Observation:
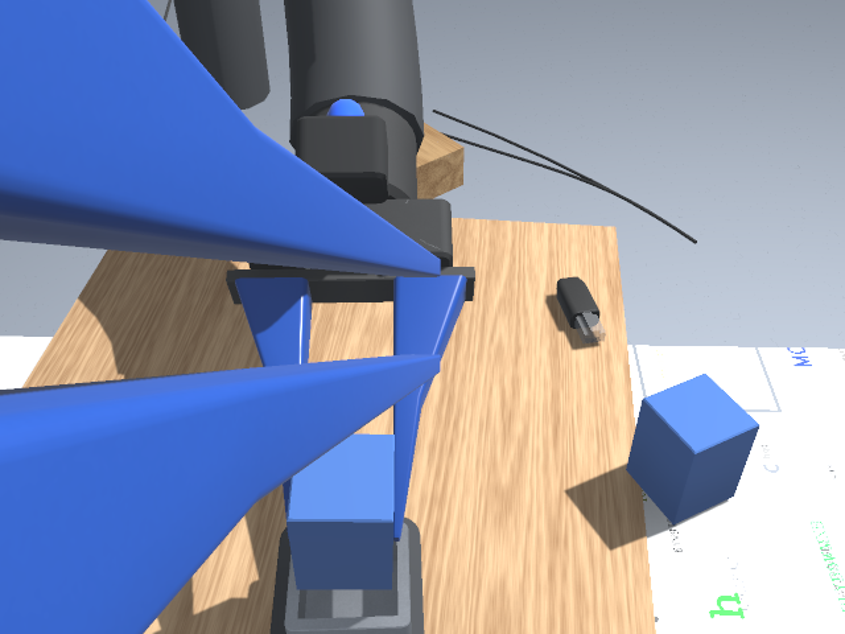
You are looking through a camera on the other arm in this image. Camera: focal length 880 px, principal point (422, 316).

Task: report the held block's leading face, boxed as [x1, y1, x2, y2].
[298, 508, 391, 589]
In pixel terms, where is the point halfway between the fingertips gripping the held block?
(344, 540)
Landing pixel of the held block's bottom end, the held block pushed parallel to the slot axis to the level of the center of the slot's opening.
(348, 567)
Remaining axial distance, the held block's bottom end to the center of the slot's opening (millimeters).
14 mm
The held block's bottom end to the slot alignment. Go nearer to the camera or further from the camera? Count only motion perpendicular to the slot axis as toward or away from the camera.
Nearer
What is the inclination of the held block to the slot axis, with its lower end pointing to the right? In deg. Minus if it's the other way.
-1
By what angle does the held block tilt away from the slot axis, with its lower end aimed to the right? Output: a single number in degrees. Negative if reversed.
-1
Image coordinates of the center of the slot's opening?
(349, 573)
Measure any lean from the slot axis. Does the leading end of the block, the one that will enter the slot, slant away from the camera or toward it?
away
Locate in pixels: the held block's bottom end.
(346, 547)
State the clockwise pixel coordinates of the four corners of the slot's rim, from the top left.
(304, 534), (396, 531), (398, 615), (297, 619)
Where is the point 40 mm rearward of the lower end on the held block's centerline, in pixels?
(343, 489)
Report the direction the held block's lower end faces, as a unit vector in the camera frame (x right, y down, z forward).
[-0.04, 0.68, 0.73]
